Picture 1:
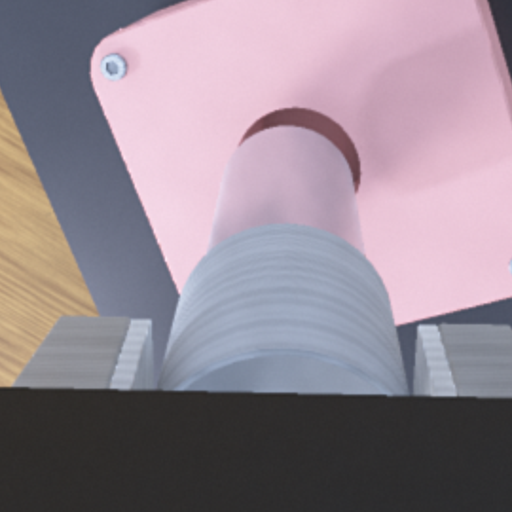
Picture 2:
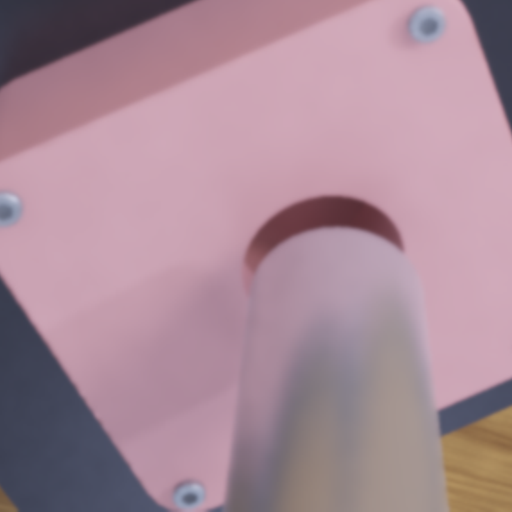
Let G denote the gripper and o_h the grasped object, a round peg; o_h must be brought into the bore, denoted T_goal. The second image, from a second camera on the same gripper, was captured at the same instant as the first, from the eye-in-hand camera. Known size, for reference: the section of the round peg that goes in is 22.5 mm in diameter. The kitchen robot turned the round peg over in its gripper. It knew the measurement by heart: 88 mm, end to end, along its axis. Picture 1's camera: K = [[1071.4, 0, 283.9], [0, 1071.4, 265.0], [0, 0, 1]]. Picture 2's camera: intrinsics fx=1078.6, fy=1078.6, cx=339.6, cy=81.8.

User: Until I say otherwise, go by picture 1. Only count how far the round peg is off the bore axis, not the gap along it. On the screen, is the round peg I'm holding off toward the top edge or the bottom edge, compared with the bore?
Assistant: bottom
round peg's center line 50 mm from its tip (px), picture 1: (284, 310)
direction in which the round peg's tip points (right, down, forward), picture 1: [0.01, -0.37, 0.93]
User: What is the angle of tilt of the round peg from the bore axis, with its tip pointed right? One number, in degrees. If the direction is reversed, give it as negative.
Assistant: -11
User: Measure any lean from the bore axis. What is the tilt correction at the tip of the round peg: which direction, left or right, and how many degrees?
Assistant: Right, 11°
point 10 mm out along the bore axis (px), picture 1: (286, 187)
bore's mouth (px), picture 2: (324, 266)
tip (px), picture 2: (336, 301)
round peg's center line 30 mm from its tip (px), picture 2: (335, 477)
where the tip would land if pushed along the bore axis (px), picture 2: (324, 261)
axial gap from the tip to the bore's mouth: 9 mm
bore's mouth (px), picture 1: (297, 170)
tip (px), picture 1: (287, 190)
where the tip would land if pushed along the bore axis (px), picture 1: (297, 175)
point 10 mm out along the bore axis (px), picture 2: (337, 310)
